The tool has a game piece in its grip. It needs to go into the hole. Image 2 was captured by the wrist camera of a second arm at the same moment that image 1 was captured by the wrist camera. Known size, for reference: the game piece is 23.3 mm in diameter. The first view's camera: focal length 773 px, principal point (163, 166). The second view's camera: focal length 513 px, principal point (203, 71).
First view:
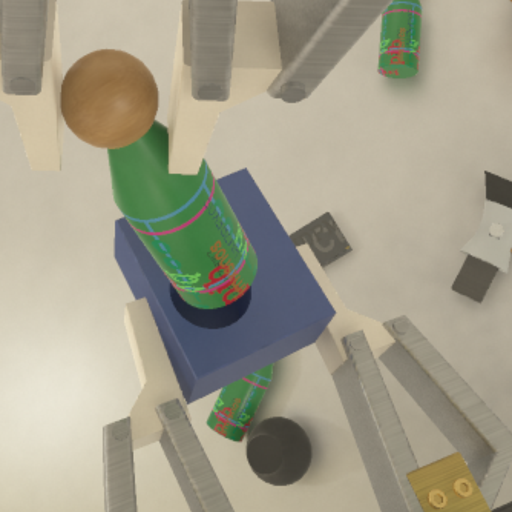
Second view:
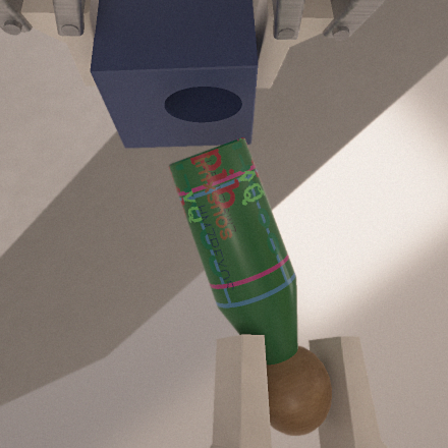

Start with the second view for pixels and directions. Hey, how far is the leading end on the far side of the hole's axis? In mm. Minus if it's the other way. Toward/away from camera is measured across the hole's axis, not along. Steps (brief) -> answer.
The second view: leading end at (206, 150), hole at (203, 105)
The first view: leading end at (216, 271), hole at (210, 289)
Let g be the gap along the axis, d the offset away from the second view's camera, and s the offset to the right in the second view
s ≈ 0.7 mm
In the second view it looks 12.9 mm out along the axis: 0.89 g + 0.46 d = 12.9
In the first view it looks 0.2 mm across the axis (right is positive): -0.67 d - 0.74 s = 0.2
Solving: g = 15.0 mm, d = -1.1 mm
Answer: -1.1
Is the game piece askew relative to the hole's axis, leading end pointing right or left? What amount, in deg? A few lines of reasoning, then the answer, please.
Leading end at (206, 150)
50 mm back along its center line: (269, 324)
If it were straight, that would be at (210, 348)
The difference has a component of 63.9 px right
At about 3.93 px/mm, that's 63.9 / 3.93 = 16.3 mm
Its back end leans asin(16.3 / 50) = 19° that way, so its leading end points left
Answer: left, 19 deg
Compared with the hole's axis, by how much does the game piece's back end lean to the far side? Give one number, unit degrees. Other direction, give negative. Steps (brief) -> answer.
If it were straight, the game piece would be seen about 68° from end-on
It's seen about 90° from end-on
Its back end leans 90 - 68 = 22° to the far side, so its leading end points to the near side
Answer: +22
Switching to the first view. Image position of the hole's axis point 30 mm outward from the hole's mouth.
(224, 243)
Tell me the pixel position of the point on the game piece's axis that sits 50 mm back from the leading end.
(141, 151)
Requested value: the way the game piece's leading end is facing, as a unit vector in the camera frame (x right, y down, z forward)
[0.38, 0.63, 0.67]
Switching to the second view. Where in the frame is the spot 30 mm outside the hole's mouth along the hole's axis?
(204, 203)
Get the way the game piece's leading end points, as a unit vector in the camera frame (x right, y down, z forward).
[-0.34, -0.93, 0.15]
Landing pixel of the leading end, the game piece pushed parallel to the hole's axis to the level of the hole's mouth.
(205, 104)
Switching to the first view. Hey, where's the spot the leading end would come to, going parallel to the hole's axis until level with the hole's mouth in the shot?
(210, 292)
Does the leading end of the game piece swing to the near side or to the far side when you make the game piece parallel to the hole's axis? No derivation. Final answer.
far side
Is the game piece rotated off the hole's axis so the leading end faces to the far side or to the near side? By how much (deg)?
near side, 3 deg
